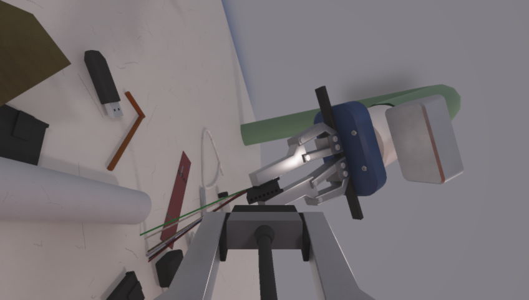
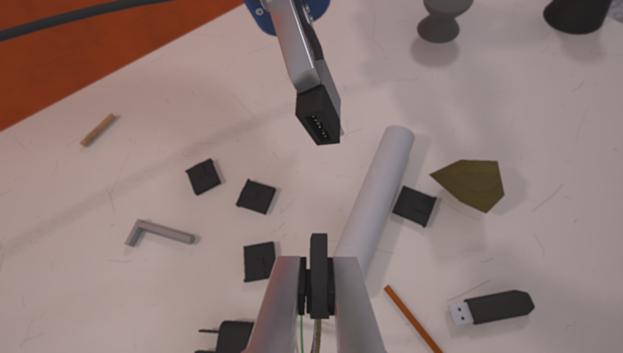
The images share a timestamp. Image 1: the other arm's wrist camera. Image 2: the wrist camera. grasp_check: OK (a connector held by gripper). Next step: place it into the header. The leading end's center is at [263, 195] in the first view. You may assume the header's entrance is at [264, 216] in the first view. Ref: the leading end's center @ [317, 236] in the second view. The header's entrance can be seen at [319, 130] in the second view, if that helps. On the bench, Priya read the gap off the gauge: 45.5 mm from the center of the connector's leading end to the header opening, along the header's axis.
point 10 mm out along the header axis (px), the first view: [264, 211]
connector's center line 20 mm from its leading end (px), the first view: [262, 188]
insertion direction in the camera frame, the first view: [0.00, 0.03, -1.00]
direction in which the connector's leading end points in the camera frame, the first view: [0.04, 0.05, -1.00]
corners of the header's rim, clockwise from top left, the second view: [304, 116], [317, 115], [332, 141], [321, 142]
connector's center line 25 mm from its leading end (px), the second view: [317, 306]
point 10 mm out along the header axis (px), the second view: [318, 151]
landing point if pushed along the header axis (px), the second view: [321, 130]
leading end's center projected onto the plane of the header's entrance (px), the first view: [263, 214]

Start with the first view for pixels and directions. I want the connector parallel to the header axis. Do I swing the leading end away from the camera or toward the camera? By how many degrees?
toward, 1.5 deg

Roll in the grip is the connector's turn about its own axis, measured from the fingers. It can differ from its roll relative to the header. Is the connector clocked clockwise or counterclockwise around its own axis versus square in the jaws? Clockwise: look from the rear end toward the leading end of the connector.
clockwise

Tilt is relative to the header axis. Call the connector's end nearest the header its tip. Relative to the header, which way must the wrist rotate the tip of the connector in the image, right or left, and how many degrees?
Left, 2.5 degrees

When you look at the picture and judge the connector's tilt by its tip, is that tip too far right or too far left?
The tip is too far right.

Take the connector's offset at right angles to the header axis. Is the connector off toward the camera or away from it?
toward

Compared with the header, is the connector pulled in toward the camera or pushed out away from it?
Pulled in

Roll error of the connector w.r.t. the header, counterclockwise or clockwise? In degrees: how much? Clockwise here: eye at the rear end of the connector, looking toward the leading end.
clockwise, 20.1 deg

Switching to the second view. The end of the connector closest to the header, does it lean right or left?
It leans left.
